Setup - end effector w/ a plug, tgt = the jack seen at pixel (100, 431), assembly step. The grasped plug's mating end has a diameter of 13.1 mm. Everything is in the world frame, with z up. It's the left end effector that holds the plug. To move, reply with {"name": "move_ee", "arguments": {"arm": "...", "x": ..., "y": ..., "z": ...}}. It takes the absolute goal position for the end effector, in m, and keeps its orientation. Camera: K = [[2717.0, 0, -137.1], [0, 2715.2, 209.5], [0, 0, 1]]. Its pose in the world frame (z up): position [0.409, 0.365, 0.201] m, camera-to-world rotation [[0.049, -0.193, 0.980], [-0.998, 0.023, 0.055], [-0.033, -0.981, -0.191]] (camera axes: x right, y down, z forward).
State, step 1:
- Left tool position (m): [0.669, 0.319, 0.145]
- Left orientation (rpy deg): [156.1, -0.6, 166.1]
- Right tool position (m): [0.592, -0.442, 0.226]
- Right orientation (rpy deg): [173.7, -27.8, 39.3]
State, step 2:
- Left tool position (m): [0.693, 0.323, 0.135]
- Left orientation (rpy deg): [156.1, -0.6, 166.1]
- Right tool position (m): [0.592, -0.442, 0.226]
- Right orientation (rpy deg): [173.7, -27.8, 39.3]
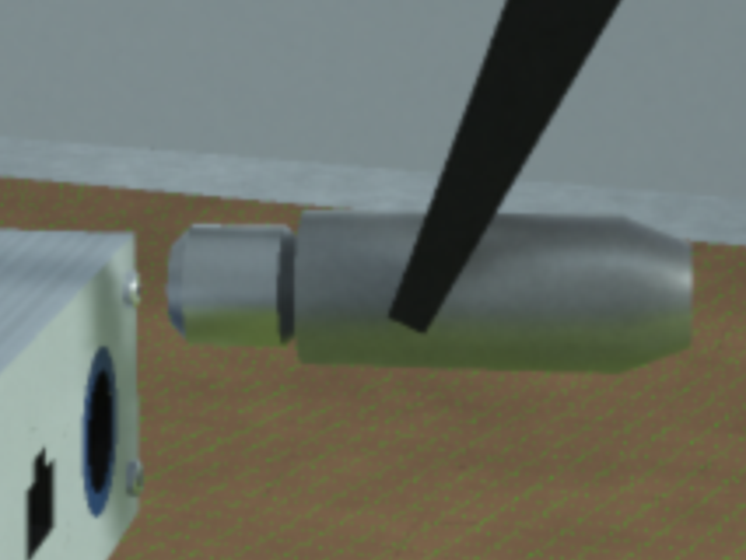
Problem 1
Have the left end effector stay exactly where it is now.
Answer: {"name": "move_ee", "arguments": {"arm": "left", "x": 0.693, "y": 0.323, "z": 0.135}}
